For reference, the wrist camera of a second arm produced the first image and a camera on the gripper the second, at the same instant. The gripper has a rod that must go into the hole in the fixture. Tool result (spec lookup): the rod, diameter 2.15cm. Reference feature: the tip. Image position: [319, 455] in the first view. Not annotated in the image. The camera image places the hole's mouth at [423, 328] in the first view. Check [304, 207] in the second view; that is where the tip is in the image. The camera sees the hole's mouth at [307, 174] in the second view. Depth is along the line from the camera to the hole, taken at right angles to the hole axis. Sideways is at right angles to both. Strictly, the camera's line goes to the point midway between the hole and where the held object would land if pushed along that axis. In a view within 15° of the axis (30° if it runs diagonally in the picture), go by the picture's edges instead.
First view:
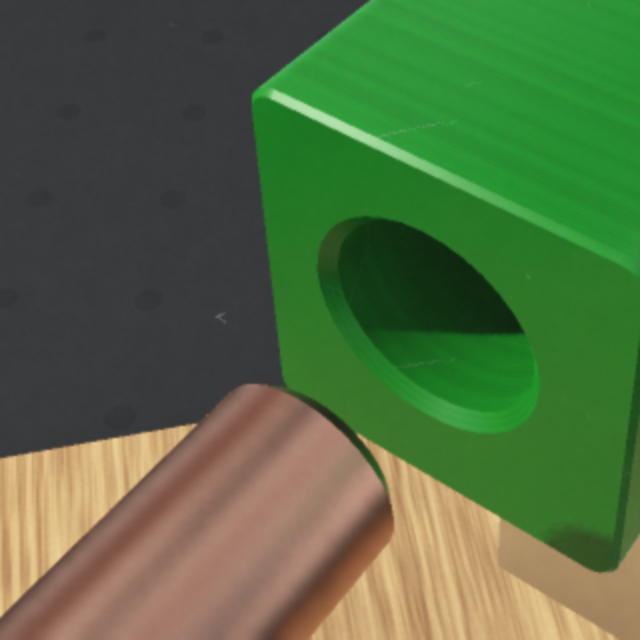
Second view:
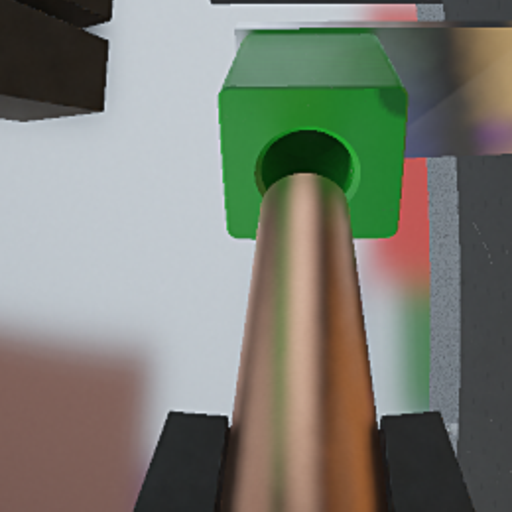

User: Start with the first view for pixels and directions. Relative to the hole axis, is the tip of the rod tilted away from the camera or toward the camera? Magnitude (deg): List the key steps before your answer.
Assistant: If it were straight, the rod would be seen about 64° from end-on
It's seen about 64° from end-on
Its tail end leans 64 - 64 = 0°
Answer: 0°
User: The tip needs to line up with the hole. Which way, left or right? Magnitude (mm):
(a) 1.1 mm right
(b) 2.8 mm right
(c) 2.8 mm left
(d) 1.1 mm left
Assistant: d
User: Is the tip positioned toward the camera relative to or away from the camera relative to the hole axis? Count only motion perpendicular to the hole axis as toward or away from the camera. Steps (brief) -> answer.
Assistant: The first view: tip at [319, 455], hole at [423, 328]
The second view: tip at [304, 207], hole at [307, 174]
Let g be the gap along the axis, d the offset away from the first view's camera, and s the offset to the right in the first view
s ≈ 1.1 mm
In the first view it looks 16.2 mm out along the axis: 0.85 g + 0.53 d = 16.2
In the second view it looks -0.8 mm across the axis (right is positive): 0.88 d + 0.47 s = -0.8
Solving: g = 20.0 mm, d = -1.5 mm
Answer: Toward
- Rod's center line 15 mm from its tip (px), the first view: [218, 565]
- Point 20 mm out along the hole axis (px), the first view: [308, 452]
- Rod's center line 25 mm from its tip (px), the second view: [304, 269]
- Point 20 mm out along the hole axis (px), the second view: [308, 212]
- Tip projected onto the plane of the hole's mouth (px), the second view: [304, 169]
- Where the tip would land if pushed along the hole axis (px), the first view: [435, 329]
